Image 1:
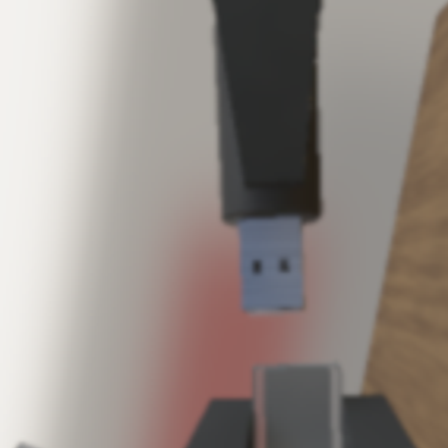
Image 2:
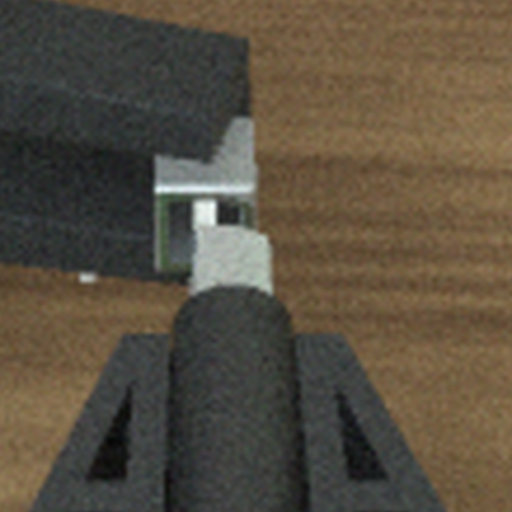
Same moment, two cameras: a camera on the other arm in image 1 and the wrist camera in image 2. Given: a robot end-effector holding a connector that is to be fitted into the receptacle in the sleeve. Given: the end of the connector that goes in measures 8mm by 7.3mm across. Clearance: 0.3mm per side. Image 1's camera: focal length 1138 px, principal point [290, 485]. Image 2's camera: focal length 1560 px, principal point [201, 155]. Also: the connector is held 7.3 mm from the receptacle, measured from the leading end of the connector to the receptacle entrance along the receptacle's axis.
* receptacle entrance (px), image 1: [296, 365]
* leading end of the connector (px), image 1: [275, 312]
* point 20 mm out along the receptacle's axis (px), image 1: [292, 212]
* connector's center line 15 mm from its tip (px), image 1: [271, 198]
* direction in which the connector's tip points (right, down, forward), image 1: [0.04, 1.00, 0.07]
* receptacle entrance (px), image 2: [204, 231]
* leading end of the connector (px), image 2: [229, 255]
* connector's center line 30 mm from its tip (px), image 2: [234, 475]
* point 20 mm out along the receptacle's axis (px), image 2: [206, 361]
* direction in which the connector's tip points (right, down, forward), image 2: [0.00, -0.57, 0.82]
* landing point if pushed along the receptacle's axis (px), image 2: [228, 211]
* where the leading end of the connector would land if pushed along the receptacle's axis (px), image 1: [276, 367]
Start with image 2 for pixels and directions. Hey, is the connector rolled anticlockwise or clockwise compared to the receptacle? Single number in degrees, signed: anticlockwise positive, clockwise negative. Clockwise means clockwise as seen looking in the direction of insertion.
-5
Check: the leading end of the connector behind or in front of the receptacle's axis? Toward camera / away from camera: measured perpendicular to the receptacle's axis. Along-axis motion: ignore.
in front
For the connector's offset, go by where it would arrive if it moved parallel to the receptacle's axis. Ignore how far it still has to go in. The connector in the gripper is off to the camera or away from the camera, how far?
To the camera, 2.6 mm.
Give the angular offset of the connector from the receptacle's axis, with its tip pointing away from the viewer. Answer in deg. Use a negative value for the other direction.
1
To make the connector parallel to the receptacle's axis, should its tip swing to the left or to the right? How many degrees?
0°
